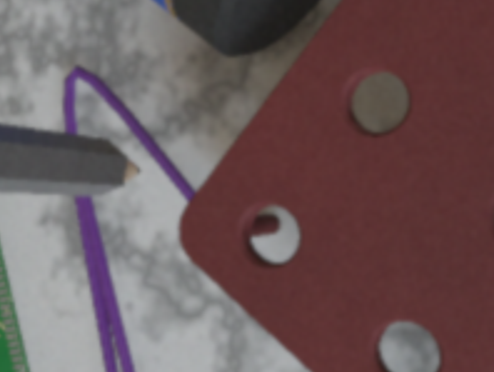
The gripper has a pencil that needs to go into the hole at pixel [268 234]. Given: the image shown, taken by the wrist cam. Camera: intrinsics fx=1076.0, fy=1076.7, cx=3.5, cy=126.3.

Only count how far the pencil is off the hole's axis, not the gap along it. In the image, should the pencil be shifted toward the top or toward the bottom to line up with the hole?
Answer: Toward the bottom
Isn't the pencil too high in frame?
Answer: Yes
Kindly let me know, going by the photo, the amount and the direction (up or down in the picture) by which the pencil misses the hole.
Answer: Up, 14 mm
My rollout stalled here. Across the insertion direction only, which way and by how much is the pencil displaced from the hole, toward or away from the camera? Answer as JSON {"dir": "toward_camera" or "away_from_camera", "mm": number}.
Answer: {"dir": "away_from_camera", "mm": 18}
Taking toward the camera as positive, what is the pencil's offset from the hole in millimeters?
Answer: -18 mm
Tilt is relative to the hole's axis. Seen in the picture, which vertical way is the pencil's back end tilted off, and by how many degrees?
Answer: Up, 1.9°
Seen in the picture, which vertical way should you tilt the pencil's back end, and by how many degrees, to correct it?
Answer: Down, 1.9°
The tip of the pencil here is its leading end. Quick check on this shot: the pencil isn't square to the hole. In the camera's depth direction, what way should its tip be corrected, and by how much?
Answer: Toward the camera, 3.9°
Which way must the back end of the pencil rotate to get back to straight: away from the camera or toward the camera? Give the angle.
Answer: Away from the camera, 3.9°
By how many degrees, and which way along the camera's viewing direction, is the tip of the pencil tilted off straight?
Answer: 3.9° away from the camera
